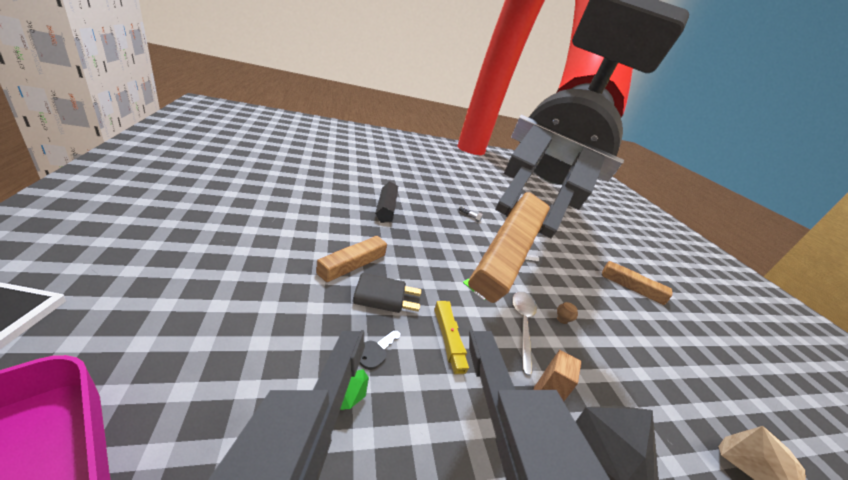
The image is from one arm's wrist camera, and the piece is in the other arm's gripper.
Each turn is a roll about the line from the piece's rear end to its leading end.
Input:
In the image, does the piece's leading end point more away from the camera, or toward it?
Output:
toward
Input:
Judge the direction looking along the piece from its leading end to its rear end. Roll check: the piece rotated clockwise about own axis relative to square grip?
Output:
yes
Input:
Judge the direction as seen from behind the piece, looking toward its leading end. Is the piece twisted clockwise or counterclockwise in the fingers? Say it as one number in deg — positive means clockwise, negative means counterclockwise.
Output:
-10.7
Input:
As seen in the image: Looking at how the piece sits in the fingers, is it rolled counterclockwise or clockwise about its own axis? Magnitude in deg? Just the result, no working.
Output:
10.7 degrees clockwise
